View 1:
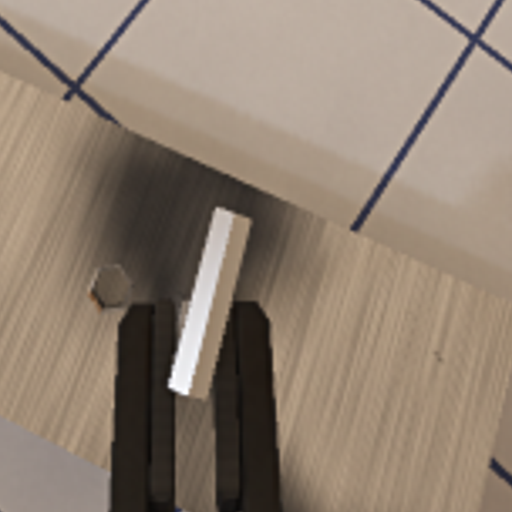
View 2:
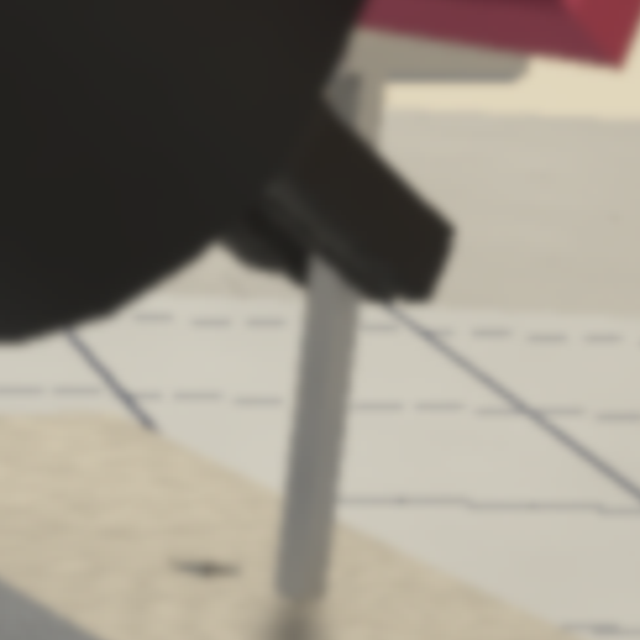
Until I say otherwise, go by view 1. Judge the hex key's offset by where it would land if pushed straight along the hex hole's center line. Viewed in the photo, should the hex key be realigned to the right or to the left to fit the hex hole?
Left

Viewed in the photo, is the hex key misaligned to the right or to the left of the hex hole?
Right

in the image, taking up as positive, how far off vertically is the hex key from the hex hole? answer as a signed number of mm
-2.6 mm
